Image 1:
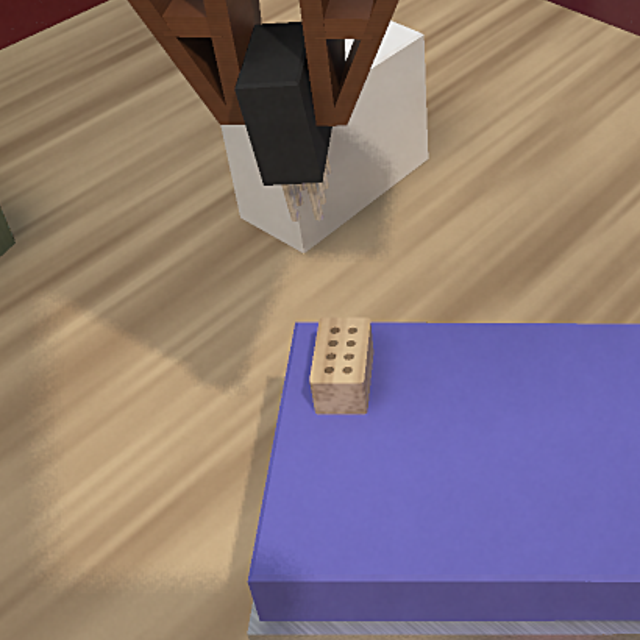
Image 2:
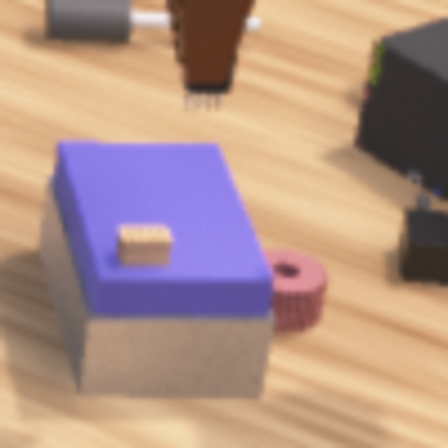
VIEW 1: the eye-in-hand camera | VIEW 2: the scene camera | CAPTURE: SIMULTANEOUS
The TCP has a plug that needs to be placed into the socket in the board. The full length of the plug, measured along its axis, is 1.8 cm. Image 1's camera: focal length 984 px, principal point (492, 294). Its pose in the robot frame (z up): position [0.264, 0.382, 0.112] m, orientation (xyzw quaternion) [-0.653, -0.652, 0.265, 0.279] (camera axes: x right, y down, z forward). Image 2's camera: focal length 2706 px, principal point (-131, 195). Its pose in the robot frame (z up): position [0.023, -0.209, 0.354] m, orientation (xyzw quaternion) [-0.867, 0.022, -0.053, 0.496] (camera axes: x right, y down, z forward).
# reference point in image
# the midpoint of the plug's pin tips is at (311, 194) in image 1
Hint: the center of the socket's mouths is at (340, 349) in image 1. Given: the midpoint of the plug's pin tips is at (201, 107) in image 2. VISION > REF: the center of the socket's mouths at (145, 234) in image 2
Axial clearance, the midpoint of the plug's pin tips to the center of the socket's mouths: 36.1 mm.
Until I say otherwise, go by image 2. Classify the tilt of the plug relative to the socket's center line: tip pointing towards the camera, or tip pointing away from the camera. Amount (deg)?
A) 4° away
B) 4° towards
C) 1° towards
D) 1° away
A

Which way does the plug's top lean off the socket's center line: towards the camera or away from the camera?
Towards

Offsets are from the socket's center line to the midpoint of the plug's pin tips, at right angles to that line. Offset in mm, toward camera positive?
-3.5 mm

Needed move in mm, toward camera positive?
3.5 mm

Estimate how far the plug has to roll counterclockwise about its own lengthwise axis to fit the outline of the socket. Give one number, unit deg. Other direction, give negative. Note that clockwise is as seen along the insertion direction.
0

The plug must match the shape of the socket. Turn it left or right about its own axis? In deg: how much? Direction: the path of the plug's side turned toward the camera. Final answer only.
0°

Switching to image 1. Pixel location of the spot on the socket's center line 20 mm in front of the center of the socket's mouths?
(326, 245)

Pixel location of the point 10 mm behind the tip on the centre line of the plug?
(292, 120)

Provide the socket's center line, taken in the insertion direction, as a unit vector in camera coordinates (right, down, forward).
[-0.02, 0.71, 0.70]

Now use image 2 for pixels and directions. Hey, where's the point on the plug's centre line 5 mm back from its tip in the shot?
(204, 90)

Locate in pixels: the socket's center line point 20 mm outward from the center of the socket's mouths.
(155, 165)

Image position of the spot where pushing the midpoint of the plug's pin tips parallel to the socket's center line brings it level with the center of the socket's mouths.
(182, 233)

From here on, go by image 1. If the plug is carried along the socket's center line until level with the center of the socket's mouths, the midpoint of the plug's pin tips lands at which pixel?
(341, 401)

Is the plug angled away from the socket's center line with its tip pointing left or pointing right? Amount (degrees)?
5° right

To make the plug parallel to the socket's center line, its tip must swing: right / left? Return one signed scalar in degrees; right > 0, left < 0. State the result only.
-5
